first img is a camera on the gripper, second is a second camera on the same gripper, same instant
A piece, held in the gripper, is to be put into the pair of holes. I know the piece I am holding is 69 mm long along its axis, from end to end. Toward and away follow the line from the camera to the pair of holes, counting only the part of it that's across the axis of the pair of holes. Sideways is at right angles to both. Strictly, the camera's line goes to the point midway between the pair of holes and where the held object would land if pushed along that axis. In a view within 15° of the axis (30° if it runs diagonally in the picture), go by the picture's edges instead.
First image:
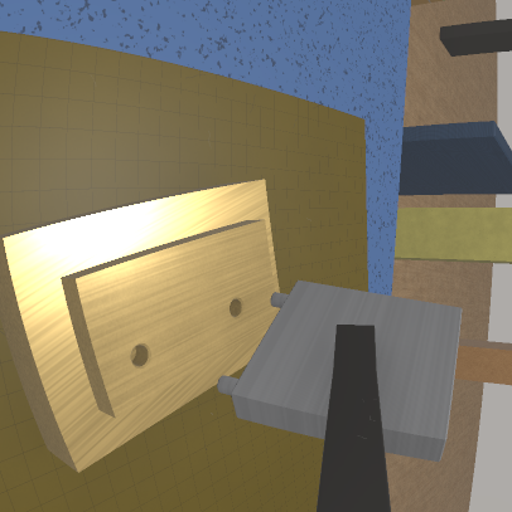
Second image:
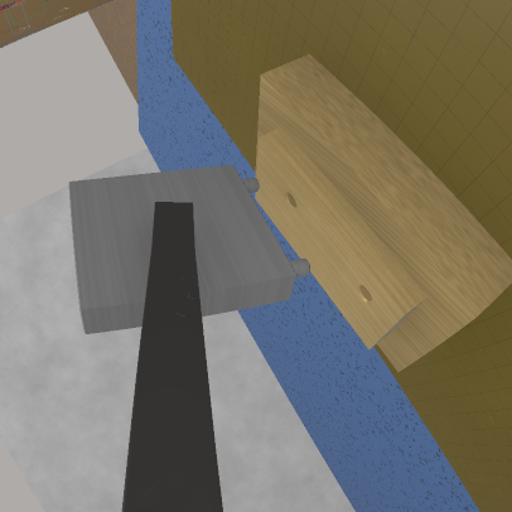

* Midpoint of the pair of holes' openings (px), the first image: [192, 329]
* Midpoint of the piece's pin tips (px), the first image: [248, 337]
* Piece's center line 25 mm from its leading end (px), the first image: [318, 352]
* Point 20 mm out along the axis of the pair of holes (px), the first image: [236, 337]
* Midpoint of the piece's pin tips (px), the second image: [279, 221]
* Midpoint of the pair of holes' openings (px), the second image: [326, 245]
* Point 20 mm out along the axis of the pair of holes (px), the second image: [279, 274]
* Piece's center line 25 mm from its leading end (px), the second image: [209, 232]
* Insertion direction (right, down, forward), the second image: [0.87, -0.42, 0.25]
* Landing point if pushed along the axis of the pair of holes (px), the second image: [305, 206]
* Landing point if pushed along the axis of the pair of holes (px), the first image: [225, 333]

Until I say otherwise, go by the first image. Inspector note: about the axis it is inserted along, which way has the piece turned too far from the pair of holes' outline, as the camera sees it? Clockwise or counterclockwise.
counterclockwise

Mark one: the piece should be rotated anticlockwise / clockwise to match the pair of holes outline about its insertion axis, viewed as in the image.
clockwise

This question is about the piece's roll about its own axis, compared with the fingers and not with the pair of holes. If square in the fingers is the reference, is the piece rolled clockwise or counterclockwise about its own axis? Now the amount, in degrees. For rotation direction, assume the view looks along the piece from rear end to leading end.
1° counterclockwise

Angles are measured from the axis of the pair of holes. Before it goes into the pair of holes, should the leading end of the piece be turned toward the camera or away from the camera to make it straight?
away

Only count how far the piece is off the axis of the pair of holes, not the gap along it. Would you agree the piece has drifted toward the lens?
No

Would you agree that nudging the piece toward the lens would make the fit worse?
No

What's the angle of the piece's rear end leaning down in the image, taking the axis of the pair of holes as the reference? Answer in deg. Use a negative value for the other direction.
3

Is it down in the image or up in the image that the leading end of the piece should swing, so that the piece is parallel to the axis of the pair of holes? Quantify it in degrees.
3° down
